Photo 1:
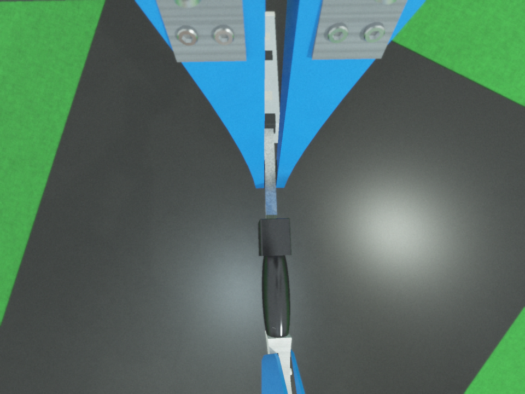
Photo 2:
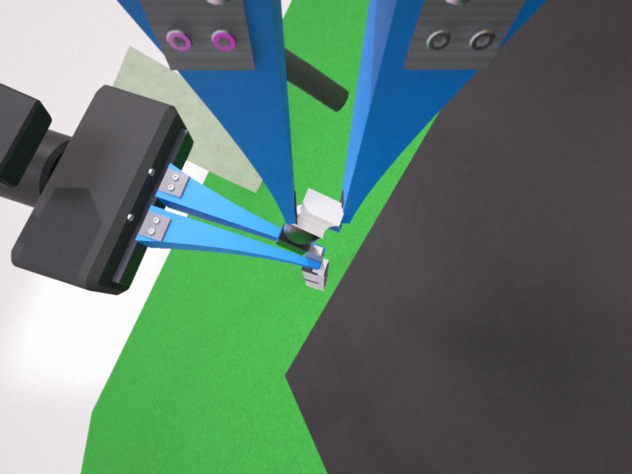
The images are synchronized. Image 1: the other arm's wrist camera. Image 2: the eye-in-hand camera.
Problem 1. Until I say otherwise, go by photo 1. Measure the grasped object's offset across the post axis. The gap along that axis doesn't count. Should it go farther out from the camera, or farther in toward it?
Farther out from the camera, 14 mm.

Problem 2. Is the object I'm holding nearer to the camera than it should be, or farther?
It's nearer than it should be.

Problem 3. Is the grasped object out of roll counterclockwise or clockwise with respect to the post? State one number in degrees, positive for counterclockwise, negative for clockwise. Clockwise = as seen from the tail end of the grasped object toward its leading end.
-4

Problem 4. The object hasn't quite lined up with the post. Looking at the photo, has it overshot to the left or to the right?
It has overshot to the right.

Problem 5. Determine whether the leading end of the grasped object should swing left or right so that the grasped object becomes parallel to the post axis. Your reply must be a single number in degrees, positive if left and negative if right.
0

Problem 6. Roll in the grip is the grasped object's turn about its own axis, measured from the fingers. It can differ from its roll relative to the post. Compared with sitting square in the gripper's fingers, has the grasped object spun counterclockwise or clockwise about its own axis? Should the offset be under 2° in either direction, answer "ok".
Clockwise

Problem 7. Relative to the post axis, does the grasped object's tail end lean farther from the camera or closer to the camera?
Farther

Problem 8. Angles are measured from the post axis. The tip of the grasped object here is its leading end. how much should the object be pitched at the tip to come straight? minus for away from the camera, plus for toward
-15°

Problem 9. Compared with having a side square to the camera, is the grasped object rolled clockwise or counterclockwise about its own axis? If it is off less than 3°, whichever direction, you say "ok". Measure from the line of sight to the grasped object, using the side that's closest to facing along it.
Clockwise

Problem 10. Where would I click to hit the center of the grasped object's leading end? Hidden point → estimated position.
x=272, y=220

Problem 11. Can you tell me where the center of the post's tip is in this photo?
x=271, y=218

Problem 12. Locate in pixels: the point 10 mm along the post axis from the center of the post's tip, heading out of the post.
x=271, y=236

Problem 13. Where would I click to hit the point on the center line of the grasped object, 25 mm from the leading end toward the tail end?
x=275, y=273

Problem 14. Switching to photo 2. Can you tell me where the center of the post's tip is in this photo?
x=313, y=249

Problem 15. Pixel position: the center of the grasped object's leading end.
x=292, y=240

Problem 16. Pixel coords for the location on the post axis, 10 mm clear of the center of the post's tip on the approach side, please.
x=313, y=245

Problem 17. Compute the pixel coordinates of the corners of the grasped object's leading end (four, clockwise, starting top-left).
x=283, y=224, x=310, y=236, x=302, y=256, x=274, y=243

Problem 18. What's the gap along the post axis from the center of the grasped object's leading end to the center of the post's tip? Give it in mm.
6 mm

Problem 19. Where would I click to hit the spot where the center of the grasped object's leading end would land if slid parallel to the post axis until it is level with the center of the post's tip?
x=293, y=242

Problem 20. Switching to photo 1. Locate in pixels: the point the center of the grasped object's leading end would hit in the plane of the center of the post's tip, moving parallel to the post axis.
x=272, y=208
